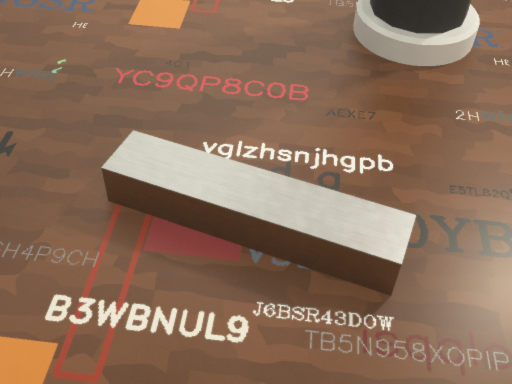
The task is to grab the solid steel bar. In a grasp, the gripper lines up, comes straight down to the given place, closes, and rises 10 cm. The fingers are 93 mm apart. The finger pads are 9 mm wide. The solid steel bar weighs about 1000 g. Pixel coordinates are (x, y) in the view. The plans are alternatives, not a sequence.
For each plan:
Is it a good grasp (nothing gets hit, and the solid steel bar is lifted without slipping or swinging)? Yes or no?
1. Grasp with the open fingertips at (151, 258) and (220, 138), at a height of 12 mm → No
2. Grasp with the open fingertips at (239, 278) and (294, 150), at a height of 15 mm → Yes
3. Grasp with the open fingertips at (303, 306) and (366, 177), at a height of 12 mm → No
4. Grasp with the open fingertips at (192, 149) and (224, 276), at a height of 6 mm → No
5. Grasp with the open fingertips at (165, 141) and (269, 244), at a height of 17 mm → No
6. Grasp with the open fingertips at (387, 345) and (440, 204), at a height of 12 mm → No
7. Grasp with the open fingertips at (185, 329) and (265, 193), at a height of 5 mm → Yes
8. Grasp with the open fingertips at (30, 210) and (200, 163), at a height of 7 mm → No
